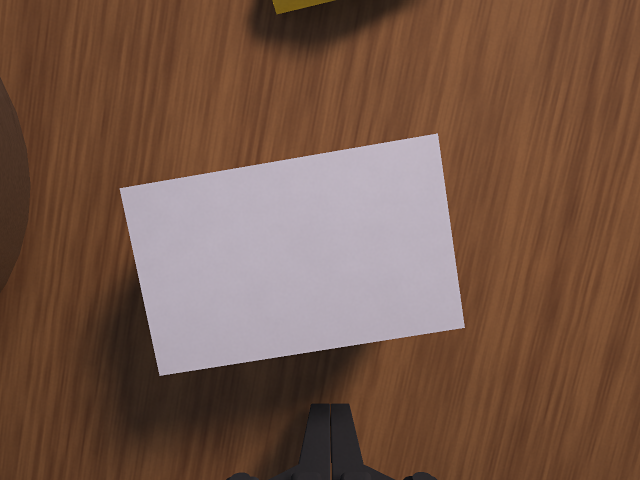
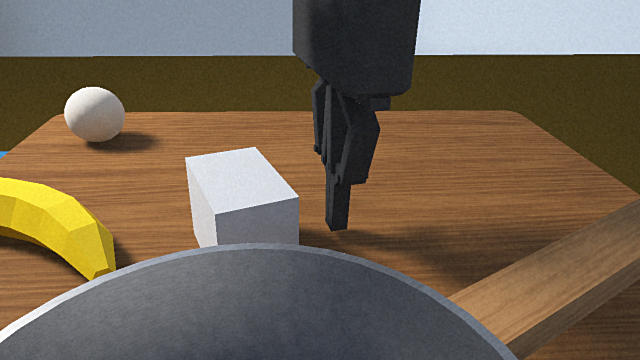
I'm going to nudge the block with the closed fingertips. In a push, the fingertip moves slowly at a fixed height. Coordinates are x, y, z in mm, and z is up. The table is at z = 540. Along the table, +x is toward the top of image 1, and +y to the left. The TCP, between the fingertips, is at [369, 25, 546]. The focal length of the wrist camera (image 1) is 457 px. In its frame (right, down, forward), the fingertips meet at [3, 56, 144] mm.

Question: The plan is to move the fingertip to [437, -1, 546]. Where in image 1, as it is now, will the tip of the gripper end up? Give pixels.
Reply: [418, 201]

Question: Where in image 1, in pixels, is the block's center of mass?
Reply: [300, 244]

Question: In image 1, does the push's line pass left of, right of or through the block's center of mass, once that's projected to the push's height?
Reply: Right of it

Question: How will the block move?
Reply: It slides, and turns counterclockwise by about 25° (seen from above).

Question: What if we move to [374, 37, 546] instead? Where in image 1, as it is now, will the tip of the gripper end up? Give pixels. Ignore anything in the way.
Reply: [292, 404]

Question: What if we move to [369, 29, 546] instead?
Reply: [316, 418]
